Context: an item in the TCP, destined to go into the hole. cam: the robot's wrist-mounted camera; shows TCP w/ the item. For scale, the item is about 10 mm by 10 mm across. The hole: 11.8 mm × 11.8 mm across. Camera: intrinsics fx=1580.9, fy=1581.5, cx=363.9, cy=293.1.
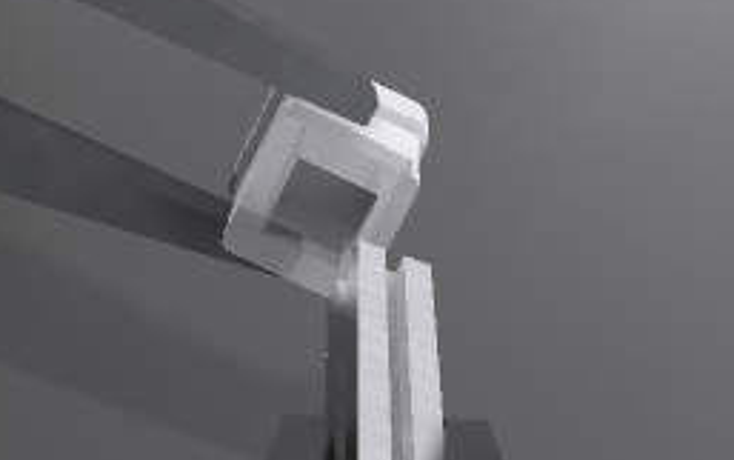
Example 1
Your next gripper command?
Swing the item's back end 2.7° to the left and 11.4° nearer to the camera, pivoting on its leading end. Twist it 3.3° clockwise, as seen from its back end. Move the item 8.5 mm to the left and 4.3 mm nearer to the camera. Then slide it straight in.
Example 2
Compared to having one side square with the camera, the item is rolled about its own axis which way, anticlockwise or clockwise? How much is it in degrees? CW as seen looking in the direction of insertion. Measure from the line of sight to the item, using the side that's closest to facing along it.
24.3° clockwise
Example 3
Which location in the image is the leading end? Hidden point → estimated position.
[378, 283]
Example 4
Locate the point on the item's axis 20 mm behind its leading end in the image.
[381, 375]
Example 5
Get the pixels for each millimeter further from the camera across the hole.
7.1
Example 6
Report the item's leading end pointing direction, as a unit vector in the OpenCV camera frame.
[0.00, -0.54, 0.84]
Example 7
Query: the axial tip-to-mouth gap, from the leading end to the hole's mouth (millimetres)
12.1
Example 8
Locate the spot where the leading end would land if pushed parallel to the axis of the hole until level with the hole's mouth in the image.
[380, 251]
